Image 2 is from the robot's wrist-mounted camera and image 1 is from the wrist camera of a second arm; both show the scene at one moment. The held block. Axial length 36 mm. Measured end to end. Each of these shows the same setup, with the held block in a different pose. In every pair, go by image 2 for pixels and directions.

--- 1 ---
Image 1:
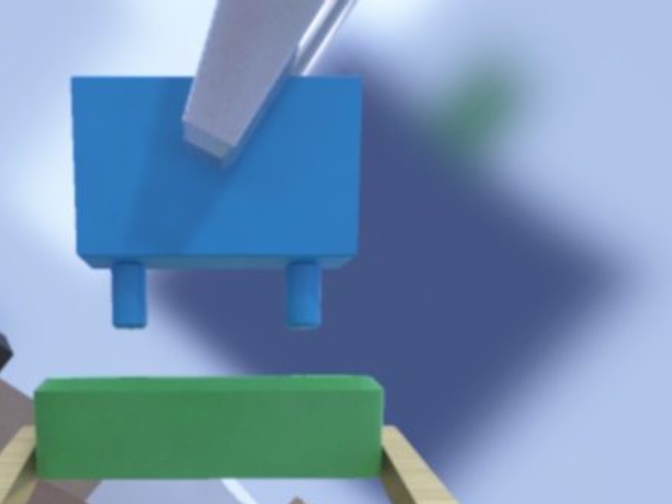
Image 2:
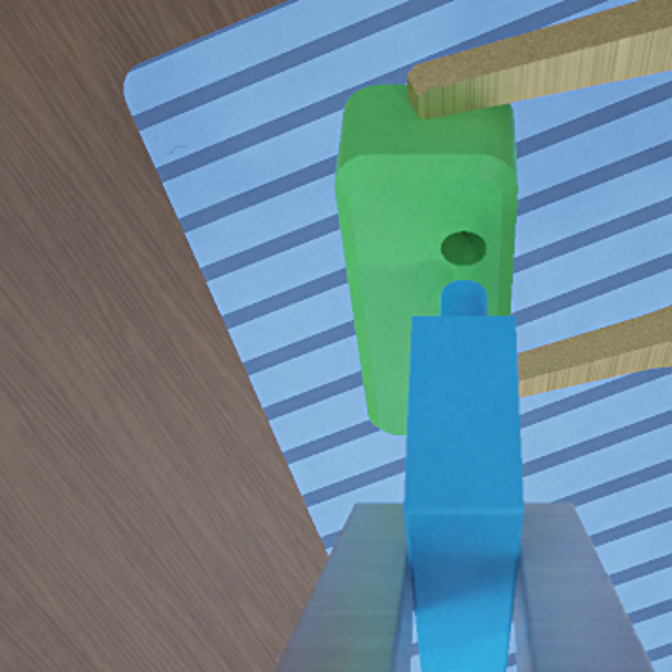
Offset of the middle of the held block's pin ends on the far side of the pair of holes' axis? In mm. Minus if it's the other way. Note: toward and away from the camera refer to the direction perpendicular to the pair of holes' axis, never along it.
0.0
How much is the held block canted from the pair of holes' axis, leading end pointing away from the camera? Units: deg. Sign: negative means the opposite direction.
0
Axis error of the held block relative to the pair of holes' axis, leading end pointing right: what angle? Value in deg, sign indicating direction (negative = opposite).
0
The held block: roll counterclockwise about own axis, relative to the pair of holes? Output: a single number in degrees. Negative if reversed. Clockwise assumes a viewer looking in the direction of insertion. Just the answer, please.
0
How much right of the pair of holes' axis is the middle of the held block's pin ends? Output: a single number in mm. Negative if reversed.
0.0

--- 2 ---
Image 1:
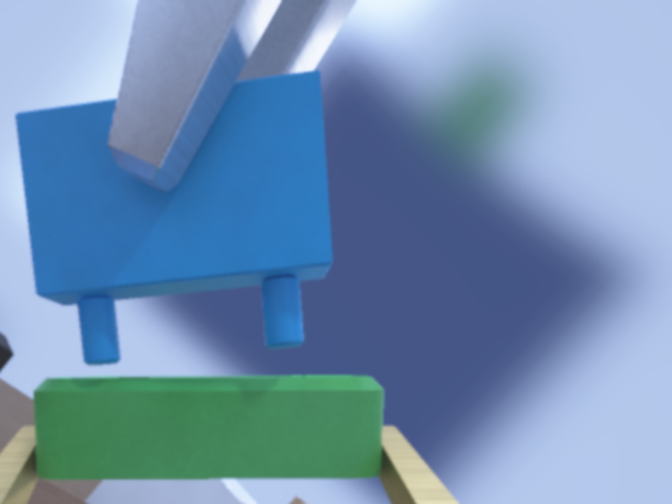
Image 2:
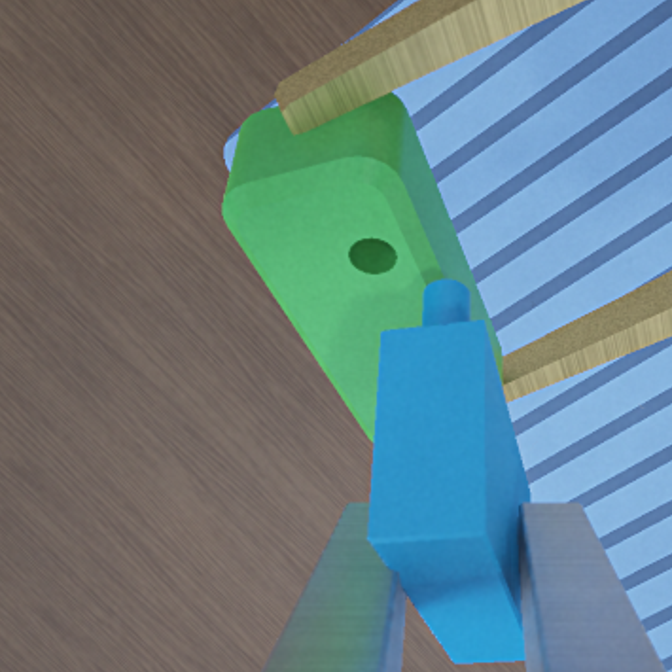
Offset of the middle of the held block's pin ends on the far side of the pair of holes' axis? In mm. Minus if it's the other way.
1.4
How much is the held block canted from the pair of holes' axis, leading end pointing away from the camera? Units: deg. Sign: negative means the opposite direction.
-5
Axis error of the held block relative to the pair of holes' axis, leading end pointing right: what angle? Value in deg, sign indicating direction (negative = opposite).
0
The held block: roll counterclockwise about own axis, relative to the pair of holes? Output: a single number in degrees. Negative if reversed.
-6
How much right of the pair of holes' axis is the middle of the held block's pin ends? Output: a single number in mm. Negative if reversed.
7.8

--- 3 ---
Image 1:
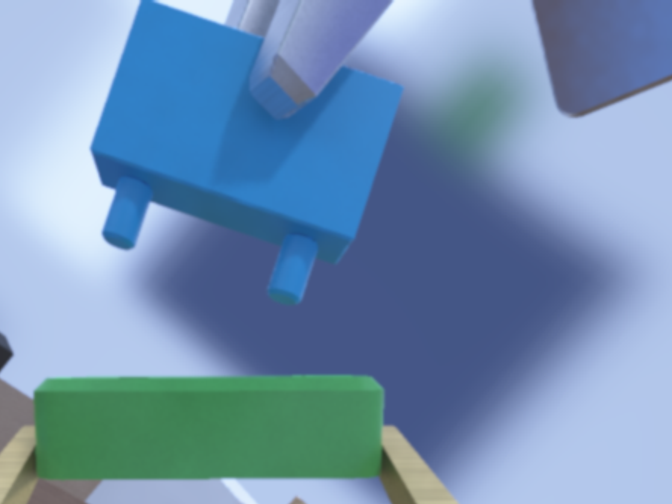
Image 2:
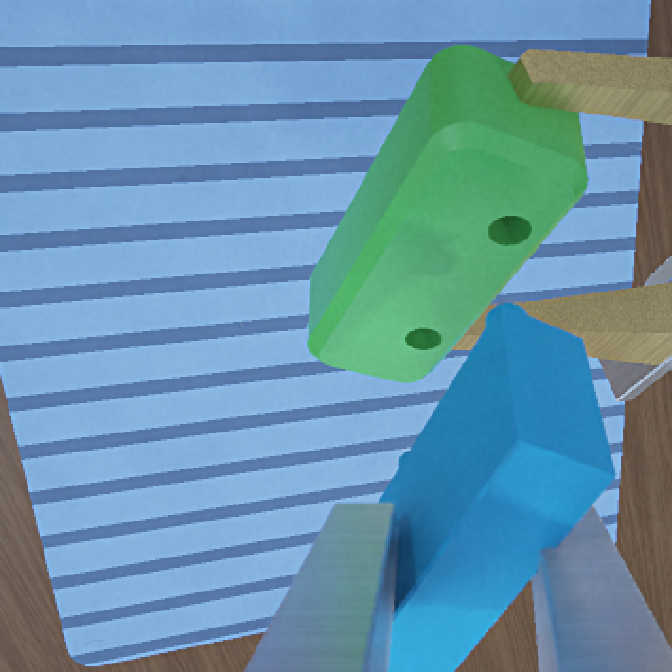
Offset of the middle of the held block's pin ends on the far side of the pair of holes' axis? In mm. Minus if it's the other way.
2.3
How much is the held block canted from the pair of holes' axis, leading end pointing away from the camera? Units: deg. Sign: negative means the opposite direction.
21
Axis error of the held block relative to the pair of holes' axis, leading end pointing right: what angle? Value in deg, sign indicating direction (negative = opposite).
-1
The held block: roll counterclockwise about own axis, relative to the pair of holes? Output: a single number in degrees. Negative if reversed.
-1
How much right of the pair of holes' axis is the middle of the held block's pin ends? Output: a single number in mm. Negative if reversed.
-1.2
